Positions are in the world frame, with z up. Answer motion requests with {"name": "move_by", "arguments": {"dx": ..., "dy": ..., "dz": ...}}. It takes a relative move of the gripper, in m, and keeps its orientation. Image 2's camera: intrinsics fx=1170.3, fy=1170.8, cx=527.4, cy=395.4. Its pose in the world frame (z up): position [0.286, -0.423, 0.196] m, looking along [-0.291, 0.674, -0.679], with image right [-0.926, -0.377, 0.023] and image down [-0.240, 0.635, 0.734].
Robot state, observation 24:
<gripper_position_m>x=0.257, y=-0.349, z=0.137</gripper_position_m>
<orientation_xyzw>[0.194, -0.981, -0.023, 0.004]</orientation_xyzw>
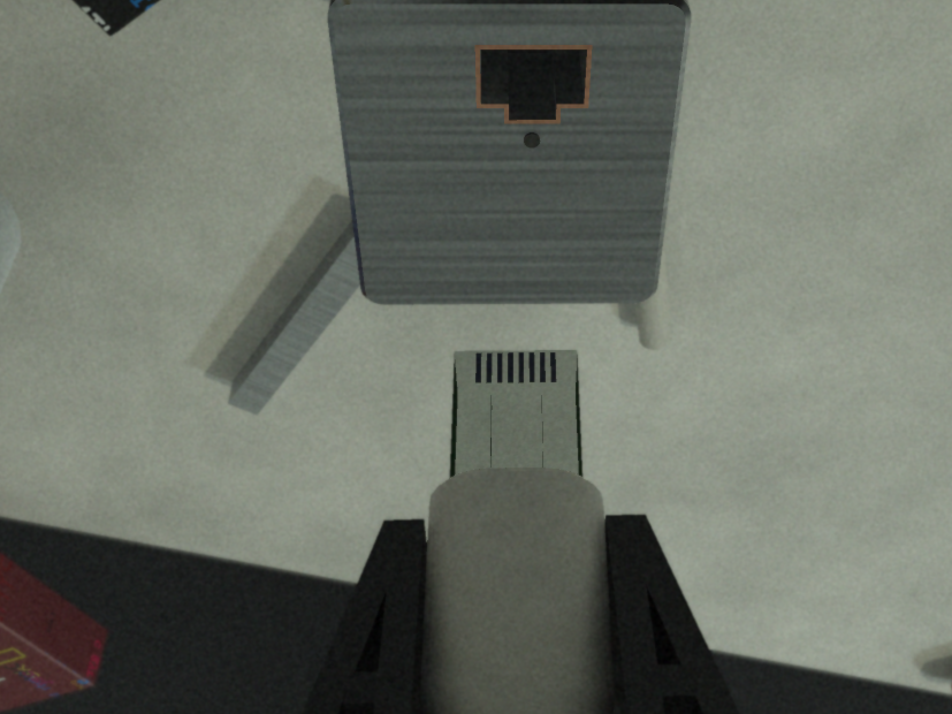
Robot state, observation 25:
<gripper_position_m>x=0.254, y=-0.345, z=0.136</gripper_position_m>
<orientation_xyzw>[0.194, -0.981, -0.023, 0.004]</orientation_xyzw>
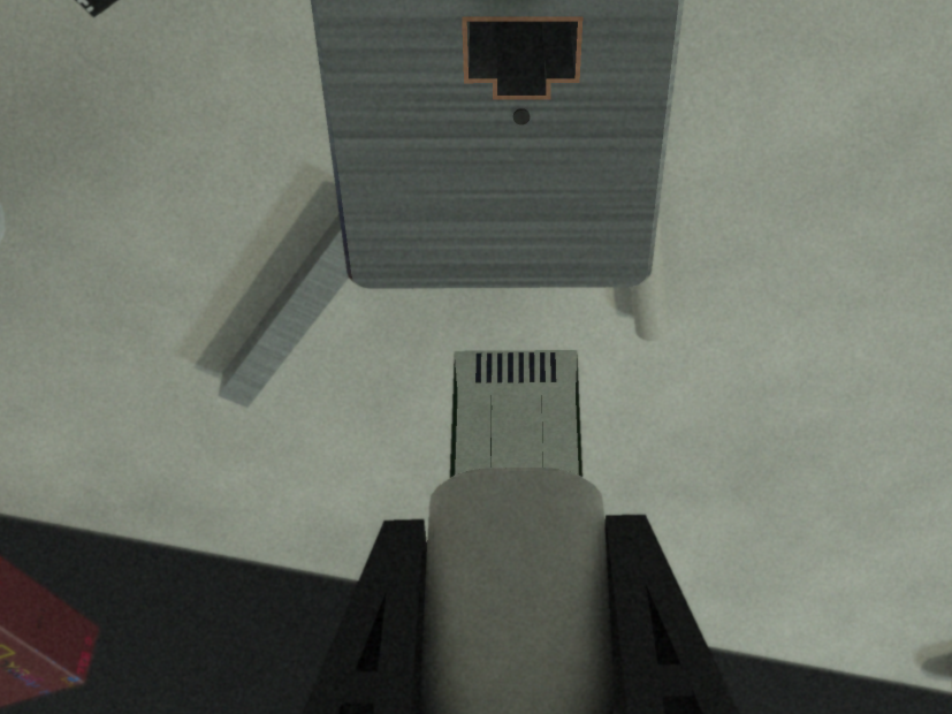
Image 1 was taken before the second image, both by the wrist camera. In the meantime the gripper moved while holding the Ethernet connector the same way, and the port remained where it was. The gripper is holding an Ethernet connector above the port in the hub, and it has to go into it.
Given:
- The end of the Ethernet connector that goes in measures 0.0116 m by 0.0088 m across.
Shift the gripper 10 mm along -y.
{"name": "move_by", "arguments": {"dx": 0.000, "dy": -0.010, "dz": 0.000}}
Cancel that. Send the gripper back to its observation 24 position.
{"name": "move_by", "arguments": {"dx": 0.003, "dy": -0.004, "dz": 0.001}}
